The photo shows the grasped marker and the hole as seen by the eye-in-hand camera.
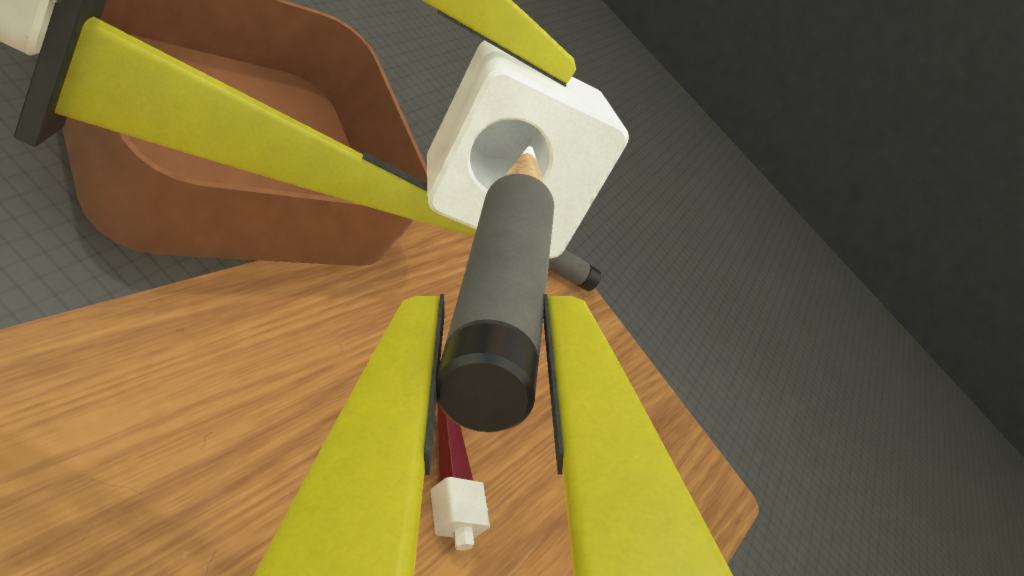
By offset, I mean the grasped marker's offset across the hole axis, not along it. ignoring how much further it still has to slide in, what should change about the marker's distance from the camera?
make it farther

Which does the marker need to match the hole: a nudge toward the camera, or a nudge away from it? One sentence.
It needs a nudge away from the camera.

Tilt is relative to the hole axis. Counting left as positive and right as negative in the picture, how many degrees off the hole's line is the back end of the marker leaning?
11°

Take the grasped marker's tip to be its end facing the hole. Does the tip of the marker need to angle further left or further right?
Further left

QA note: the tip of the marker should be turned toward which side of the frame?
Left

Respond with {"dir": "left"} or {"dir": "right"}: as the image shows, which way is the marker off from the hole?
{"dir": "right"}

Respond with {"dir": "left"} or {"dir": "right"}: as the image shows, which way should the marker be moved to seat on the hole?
{"dir": "left"}
